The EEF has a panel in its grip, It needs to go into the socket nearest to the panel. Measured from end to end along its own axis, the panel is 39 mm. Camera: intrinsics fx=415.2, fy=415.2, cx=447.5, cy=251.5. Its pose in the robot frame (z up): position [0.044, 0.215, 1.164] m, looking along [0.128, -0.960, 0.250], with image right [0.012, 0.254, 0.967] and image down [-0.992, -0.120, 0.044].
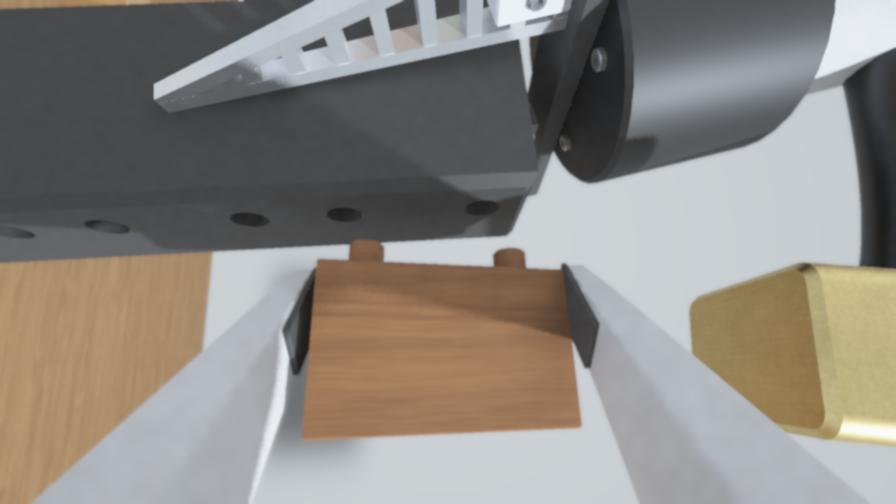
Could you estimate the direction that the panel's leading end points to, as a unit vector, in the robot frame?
[0.98, -0.20, 0.02]

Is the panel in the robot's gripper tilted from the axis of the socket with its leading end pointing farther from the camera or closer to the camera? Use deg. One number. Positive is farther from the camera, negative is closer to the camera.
1

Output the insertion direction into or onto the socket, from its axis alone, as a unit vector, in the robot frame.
[0.98, -0.20, -0.02]

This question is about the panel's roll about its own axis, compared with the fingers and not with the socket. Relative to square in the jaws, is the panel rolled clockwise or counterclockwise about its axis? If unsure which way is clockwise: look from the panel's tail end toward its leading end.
clockwise

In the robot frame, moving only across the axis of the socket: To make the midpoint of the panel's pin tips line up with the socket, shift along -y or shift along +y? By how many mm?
3.2 mm -y

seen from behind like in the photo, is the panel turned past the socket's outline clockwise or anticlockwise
clockwise

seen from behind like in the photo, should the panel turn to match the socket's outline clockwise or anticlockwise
anticlockwise

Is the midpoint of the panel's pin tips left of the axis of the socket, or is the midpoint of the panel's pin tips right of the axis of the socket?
right

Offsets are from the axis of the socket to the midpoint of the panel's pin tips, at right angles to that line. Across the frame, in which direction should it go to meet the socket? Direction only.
left

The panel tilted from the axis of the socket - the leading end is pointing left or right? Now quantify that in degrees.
2° right

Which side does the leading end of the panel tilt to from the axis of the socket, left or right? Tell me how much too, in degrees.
2° right

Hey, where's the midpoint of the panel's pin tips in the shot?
(440, 248)

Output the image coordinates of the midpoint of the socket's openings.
(413, 211)

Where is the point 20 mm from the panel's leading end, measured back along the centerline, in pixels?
(441, 336)

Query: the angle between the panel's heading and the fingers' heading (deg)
43

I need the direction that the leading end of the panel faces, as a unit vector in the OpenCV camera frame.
[-0.02, -0.95, 0.32]

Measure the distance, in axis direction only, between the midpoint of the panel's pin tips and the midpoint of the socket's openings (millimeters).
10.4

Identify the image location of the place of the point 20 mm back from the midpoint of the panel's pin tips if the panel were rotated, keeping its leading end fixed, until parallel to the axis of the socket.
(445, 336)

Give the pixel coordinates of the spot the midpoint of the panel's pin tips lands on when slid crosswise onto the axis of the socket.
(415, 252)

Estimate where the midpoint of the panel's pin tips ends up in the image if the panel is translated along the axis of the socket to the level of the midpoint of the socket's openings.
(438, 207)

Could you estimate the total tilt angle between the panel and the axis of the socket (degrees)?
2
